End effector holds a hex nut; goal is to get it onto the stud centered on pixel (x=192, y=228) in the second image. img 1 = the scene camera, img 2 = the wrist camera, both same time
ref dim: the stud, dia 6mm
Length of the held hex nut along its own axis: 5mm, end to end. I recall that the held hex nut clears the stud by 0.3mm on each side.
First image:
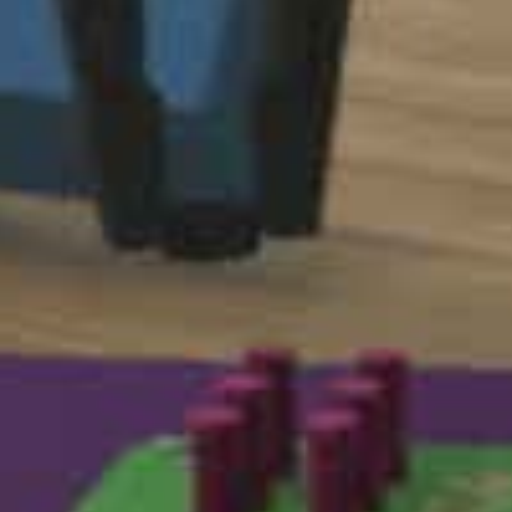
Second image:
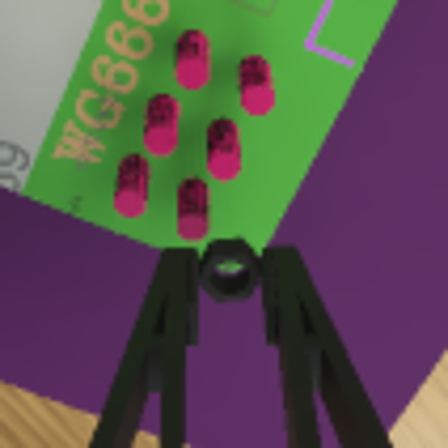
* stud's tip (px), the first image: [270, 350]
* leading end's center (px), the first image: [211, 255]
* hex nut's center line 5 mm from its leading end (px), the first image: [208, 208]
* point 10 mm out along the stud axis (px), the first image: [267, 258]
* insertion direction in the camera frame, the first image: [0.01, 0.94, 0.33]
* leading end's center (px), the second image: [228, 260]
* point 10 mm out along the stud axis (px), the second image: [192, 258]
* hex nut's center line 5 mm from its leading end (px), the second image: [230, 278]
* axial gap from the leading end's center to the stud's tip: 11 mm
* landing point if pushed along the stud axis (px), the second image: [227, 227]
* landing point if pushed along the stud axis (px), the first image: [214, 354]
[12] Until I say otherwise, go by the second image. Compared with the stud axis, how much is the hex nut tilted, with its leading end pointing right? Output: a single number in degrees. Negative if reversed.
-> -1.0
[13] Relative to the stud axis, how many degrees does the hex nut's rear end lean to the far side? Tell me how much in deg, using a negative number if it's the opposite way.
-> 3.3
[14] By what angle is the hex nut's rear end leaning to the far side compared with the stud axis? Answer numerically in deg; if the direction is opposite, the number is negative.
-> 3.3
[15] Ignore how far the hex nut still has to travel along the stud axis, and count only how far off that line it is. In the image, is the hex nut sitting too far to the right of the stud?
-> Yes
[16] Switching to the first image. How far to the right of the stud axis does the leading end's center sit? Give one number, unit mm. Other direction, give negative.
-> -6
